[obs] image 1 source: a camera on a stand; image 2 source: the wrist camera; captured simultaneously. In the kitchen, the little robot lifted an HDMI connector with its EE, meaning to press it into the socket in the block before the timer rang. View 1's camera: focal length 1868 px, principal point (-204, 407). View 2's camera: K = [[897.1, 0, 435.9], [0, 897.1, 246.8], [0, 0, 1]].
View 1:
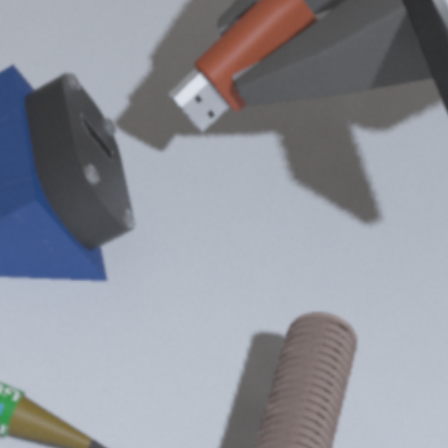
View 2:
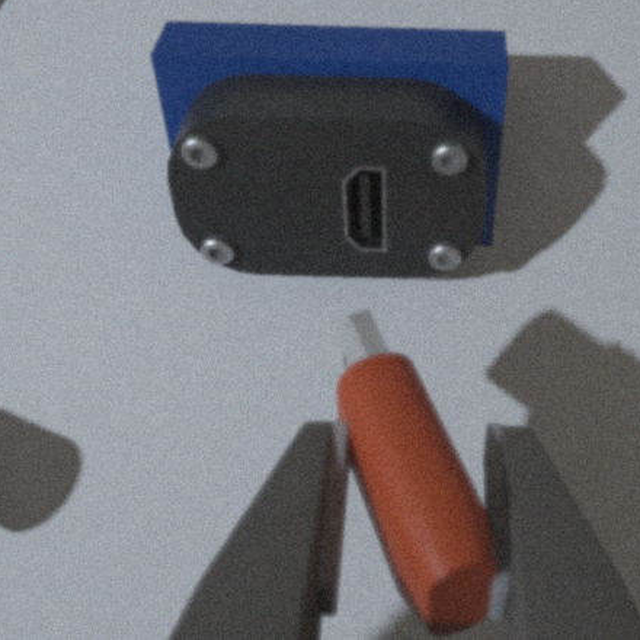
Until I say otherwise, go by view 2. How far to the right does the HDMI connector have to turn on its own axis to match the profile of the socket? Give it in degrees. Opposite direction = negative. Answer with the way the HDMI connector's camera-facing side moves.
0

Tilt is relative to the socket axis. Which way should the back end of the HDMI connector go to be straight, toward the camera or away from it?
Away from the camera, by 5°.

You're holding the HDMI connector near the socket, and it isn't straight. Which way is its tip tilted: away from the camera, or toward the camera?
away
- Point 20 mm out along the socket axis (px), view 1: (170, 100)
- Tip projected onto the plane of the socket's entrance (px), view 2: (364, 243)
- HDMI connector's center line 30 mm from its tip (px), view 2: (436, 542)
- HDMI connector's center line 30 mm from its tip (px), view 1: (280, 26)
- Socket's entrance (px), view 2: (364, 210)
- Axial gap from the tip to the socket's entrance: 21 mm

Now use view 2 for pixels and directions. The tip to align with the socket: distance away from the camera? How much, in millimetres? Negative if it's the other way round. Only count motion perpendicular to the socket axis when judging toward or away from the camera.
-6

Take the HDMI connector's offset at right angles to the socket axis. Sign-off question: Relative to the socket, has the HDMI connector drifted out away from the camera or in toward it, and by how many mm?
Out away from the camera, 6 mm
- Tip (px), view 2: (353, 351)
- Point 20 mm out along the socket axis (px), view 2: (354, 311)
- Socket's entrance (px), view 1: (97, 139)
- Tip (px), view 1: (187, 115)
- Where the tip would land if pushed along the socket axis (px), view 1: (110, 155)
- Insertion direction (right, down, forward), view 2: [0.01, -0.67, 0.74]
